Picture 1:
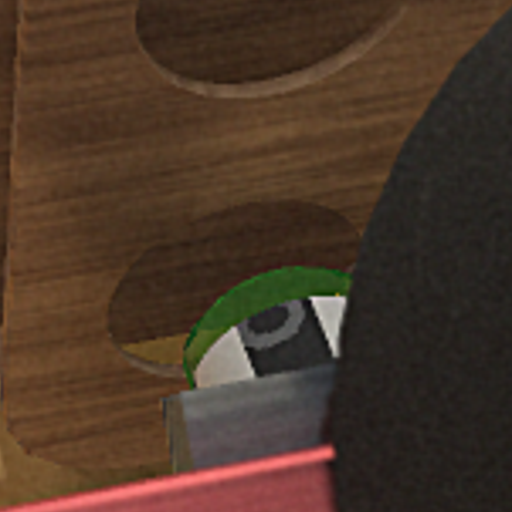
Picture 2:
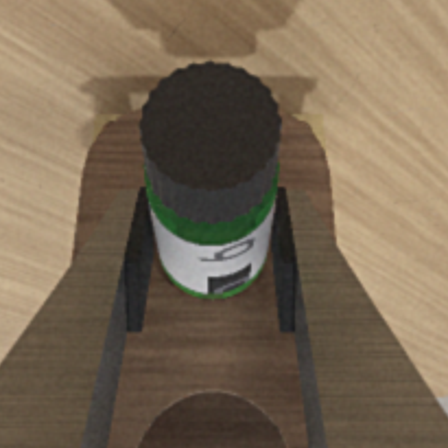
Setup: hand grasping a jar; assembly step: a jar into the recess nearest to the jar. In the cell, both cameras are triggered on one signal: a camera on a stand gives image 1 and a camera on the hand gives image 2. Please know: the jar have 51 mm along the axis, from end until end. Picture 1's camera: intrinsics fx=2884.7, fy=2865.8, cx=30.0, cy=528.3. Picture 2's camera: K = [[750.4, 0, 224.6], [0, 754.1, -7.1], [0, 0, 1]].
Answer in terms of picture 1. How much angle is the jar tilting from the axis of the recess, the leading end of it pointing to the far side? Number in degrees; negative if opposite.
1
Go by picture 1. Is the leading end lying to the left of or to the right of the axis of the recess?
right
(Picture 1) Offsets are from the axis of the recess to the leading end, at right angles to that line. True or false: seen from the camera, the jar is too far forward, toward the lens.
True
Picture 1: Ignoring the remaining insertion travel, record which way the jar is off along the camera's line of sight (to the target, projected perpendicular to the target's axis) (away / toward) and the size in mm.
Toward, 7 mm
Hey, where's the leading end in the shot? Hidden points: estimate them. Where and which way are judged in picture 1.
(273, 321)
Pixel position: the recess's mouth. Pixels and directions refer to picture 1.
(236, 292)
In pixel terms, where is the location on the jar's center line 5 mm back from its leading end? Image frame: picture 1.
(288, 358)
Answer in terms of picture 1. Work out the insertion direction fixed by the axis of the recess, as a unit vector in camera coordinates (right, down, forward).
[-0.26, -0.79, 0.55]
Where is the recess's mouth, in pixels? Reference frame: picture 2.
(214, 227)
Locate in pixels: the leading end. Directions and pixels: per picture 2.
(213, 245)
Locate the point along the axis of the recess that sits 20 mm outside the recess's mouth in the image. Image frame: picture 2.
(213, 188)
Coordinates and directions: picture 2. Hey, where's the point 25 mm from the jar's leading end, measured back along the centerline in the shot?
(212, 195)
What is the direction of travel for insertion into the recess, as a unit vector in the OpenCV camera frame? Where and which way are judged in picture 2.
[0.00, 0.61, 0.79]
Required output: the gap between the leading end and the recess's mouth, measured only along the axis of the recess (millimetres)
10
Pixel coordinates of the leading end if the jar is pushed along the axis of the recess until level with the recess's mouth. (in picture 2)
(213, 262)
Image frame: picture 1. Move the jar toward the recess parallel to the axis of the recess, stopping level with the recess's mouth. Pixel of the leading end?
(243, 248)
